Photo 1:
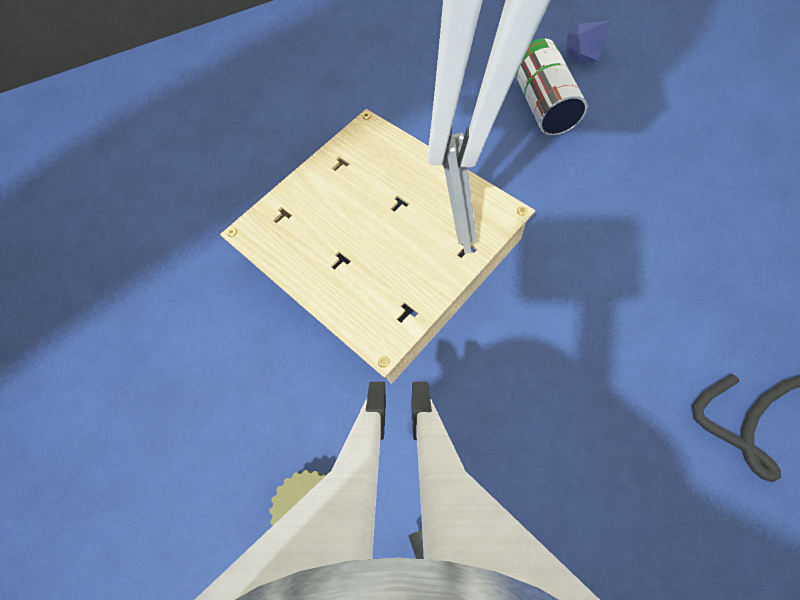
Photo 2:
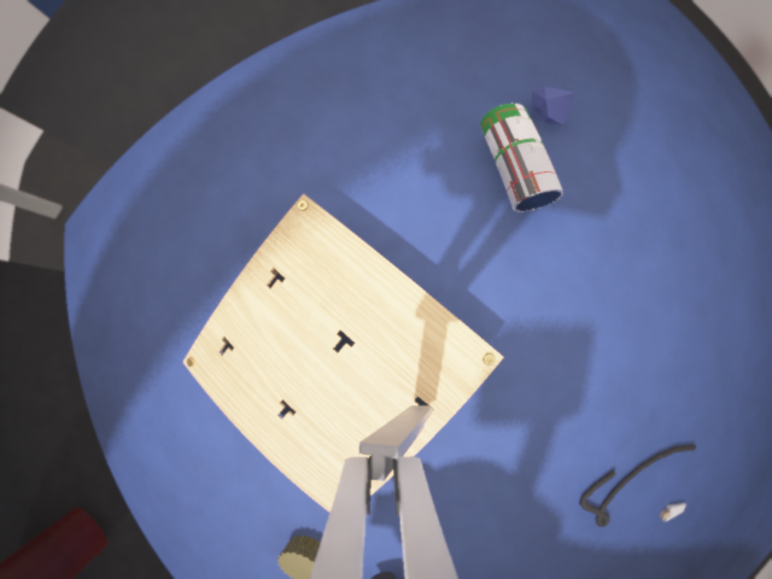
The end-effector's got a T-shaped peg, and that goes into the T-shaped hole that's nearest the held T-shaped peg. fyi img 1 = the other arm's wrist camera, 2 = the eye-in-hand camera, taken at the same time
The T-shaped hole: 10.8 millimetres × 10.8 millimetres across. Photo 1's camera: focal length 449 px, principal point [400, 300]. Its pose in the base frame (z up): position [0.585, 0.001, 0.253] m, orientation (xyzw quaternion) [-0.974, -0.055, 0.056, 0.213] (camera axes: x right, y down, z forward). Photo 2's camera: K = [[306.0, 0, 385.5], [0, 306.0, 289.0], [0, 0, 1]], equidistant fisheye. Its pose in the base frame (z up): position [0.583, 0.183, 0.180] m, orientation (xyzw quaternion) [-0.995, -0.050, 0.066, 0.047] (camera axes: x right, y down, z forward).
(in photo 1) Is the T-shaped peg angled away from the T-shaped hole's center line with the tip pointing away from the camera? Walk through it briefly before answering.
Tip at [467, 246]
50 mm back along its center line: [457, 180]
If it were straight, that would be at [473, 189]
The difference has a component of 9.3 px away from the camera
At about 1.72 px/mm, that's 9.3 / 1.72 = 5.4 mm
Its back end leans asin(5.4 / 50) = 6° that way, so its tip points toward the camera
Final answer: no
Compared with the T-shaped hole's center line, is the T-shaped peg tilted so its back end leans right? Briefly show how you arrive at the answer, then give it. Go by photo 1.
Tip at [467, 246]
50 mm back along its center line: [457, 180]
If it were straight, that would be at [473, 189]
The difference has a component of 17.2 px left
At about 2.17 px/mm, that's 17.2 / 2.17 = 7.9 mm
Its back end leans asin(7.9 / 50) = 9° that way, so its tip points right
Final answer: no
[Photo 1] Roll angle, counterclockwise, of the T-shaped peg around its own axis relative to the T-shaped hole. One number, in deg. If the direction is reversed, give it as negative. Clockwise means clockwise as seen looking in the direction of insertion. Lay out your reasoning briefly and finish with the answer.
Across its tip, its midline runs from [459, 247] to [476, 245]
Matched to the T-shaped hole, that would run from [461, 243] to [474, 250]
So it's rolled about 40° counterclockwise
Final answer: 40
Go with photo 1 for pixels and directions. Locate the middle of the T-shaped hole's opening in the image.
[464, 250]
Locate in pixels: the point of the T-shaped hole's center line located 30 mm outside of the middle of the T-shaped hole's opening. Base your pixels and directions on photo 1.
[467, 219]
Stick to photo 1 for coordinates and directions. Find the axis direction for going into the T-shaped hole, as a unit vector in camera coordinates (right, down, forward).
[0.09, 0.42, 0.90]
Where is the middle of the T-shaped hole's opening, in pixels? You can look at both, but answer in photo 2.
[418, 410]
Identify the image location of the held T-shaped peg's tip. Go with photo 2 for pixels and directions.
[421, 416]
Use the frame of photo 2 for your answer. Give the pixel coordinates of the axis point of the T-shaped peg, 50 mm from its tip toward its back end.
[397, 442]
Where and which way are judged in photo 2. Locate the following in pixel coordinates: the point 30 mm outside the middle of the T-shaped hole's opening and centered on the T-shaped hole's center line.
[417, 430]
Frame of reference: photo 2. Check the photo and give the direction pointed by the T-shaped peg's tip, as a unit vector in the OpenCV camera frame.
[0.27, 0.22, 0.94]
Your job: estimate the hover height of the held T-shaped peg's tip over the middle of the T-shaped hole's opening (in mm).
5.9 mm
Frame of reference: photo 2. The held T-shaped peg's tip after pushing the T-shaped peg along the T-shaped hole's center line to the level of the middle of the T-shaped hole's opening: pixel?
[421, 412]
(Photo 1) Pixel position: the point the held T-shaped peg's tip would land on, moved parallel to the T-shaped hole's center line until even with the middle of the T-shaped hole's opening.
[467, 252]
